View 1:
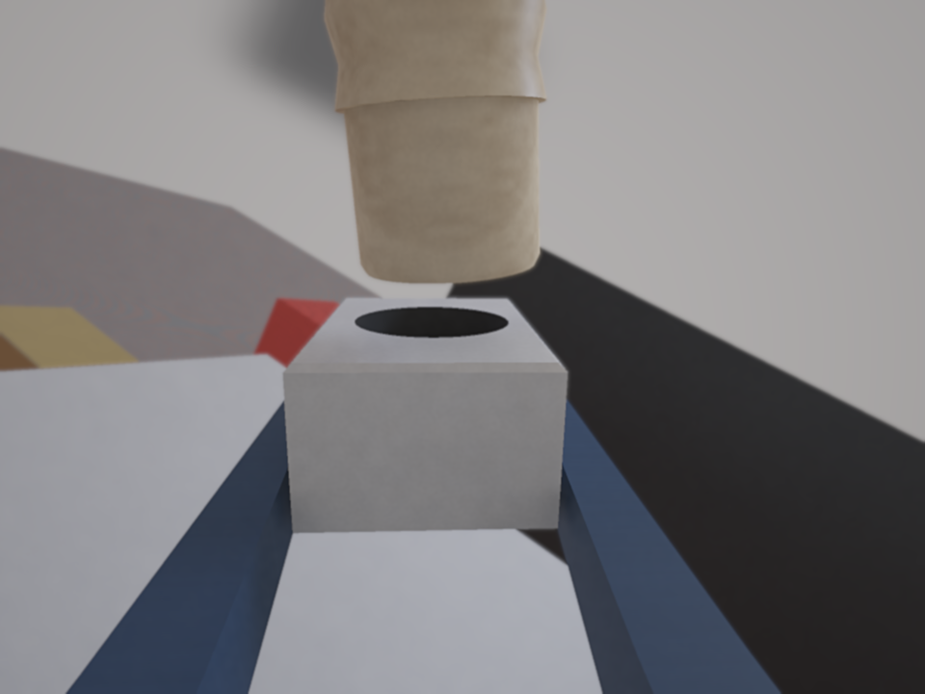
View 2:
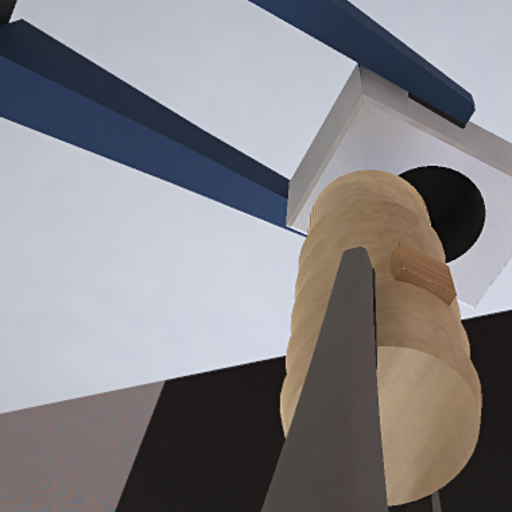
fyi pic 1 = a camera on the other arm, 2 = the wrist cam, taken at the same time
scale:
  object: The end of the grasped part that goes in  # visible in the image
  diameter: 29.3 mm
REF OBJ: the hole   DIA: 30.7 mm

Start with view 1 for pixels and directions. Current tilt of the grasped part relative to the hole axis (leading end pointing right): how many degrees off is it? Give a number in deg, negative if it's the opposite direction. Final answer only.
4.0
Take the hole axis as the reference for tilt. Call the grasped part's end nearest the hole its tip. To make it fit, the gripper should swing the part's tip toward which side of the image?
Left
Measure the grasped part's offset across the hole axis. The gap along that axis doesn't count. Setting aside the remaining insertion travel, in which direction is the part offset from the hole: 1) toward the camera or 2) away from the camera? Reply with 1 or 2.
1
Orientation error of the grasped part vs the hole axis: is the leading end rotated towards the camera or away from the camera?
away
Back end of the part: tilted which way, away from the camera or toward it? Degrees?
Toward the camera, 4.4°
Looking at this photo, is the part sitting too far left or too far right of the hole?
It's sitting too far right.
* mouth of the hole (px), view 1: (432, 320)
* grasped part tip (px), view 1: (450, 265)
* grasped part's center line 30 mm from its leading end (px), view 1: (438, 64)
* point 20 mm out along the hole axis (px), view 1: (432, 217)
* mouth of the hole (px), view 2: (428, 218)
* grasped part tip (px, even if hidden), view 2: (369, 223)
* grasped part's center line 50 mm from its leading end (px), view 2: (376, 332)
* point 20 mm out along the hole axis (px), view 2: (439, 257)
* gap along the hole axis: 13 mm
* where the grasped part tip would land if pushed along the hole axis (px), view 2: (366, 199)
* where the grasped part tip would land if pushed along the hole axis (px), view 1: (449, 340)
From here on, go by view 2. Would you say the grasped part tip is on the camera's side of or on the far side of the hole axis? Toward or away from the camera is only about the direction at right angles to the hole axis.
camera's side
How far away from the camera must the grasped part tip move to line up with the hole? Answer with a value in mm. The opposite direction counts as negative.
9
